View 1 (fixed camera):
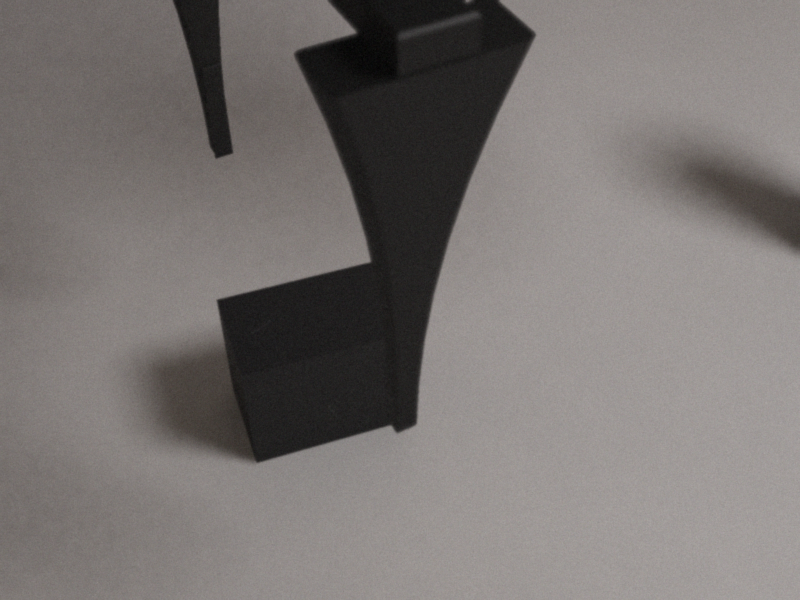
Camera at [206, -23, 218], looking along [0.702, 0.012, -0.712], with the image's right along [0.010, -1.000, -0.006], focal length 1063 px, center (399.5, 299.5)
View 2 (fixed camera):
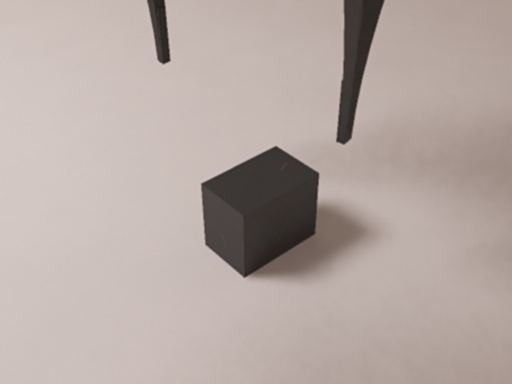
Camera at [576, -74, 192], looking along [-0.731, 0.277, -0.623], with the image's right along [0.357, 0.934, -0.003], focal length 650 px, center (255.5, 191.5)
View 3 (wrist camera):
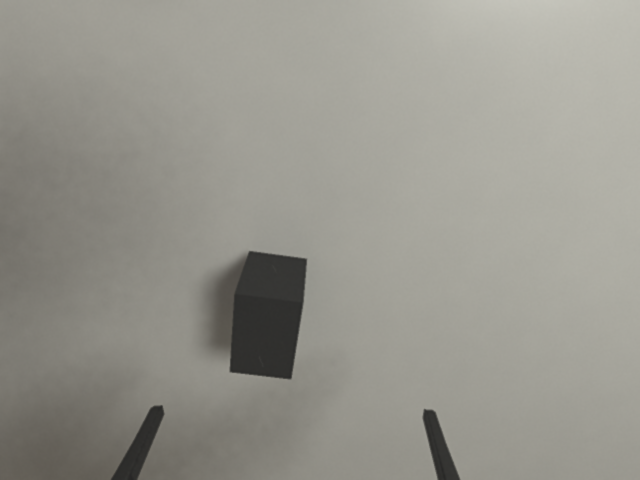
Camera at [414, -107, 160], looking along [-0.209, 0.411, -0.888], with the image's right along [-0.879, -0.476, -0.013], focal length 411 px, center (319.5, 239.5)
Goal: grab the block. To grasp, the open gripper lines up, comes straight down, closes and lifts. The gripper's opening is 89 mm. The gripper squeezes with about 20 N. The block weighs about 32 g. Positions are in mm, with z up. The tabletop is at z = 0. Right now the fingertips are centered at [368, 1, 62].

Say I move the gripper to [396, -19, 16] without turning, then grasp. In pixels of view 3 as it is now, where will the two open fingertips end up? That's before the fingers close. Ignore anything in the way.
[151, 263] and [369, 265]

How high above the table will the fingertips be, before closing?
16 mm

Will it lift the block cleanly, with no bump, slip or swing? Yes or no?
No

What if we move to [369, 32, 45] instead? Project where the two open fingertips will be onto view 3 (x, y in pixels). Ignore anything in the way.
[151, 420] and [368, 423]

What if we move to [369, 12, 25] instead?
[182, 354] and [387, 357]
